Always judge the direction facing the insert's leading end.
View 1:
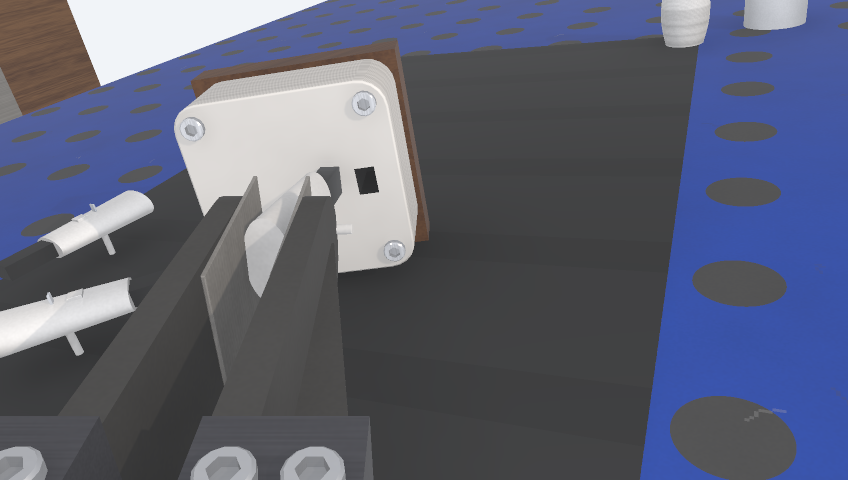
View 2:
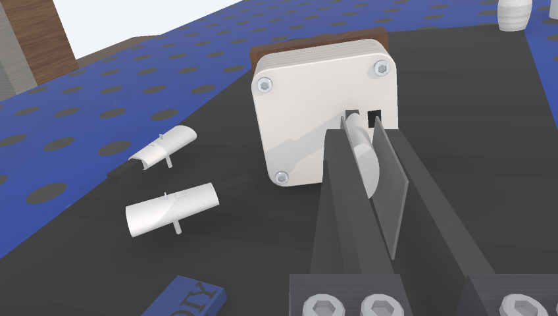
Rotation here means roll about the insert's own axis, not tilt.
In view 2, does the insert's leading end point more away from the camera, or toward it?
away
